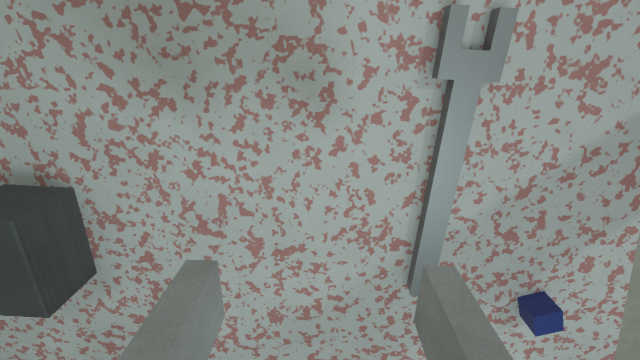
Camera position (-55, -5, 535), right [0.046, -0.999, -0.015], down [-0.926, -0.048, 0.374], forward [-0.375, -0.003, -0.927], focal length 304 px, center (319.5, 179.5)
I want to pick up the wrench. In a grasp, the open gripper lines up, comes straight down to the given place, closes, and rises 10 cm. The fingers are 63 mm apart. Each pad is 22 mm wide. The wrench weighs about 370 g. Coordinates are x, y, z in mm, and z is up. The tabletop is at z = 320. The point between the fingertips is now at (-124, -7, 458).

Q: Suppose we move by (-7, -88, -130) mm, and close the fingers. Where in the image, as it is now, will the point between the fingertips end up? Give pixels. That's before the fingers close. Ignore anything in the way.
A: (442, 176)

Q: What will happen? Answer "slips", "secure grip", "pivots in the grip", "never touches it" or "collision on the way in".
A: secure grip
